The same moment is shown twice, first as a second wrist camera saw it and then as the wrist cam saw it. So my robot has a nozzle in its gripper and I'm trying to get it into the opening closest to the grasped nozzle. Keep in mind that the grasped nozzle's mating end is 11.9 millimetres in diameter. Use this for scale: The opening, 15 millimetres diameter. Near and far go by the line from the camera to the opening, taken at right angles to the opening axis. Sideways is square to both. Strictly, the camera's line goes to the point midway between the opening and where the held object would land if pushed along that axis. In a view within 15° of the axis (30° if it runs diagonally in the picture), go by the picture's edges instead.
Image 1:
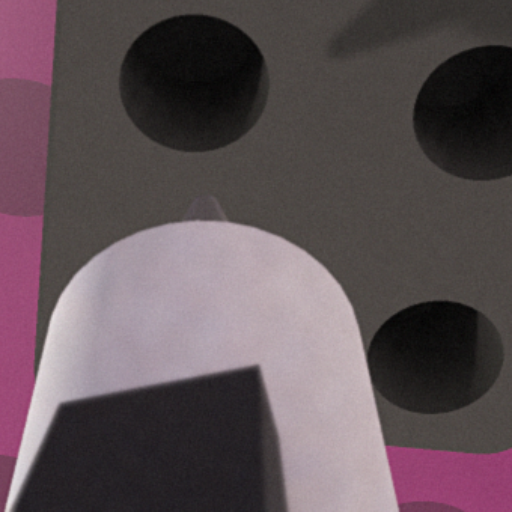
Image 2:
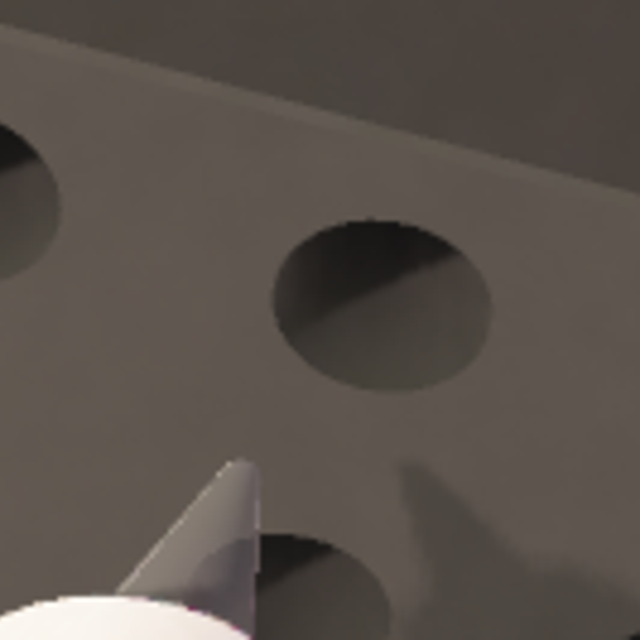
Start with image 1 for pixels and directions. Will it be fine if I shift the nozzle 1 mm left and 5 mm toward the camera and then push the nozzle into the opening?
Yes. It's already straight, so go ahead.
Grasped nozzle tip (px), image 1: (205, 206)
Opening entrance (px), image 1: (194, 84)
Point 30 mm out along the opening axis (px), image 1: (184, 264)
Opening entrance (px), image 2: (382, 307)
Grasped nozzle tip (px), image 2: (242, 474)
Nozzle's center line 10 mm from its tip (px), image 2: (185, 610)
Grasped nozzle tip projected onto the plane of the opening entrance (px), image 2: (307, 309)
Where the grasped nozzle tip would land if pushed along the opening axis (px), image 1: (206, 130)
